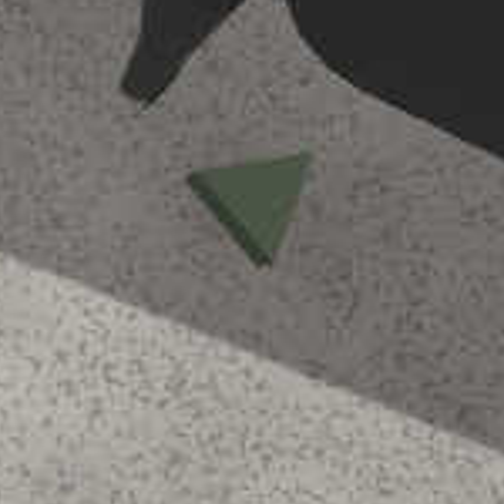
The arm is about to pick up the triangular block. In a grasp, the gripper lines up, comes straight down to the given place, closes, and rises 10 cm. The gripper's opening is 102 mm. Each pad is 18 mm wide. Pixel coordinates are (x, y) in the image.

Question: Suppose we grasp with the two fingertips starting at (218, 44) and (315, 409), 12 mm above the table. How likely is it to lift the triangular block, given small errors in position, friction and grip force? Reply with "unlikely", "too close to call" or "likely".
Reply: too close to call
